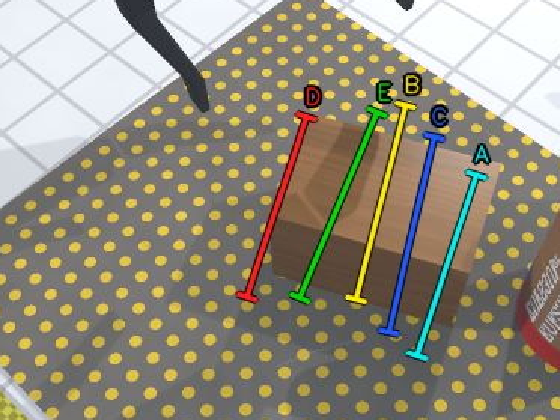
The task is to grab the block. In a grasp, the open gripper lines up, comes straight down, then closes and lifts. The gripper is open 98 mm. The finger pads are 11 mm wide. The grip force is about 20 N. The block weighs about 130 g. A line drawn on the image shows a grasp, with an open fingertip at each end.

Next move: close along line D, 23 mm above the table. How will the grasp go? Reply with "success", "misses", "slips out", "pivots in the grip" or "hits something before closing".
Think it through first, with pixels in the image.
Open fingertips: [247, 296] and [306, 117]
Way in: clear.
The fingers overlap it by 25 mm from their tips.
They meet a corner or a slope.
That's too steep for friction to hold.
Answer: slips out
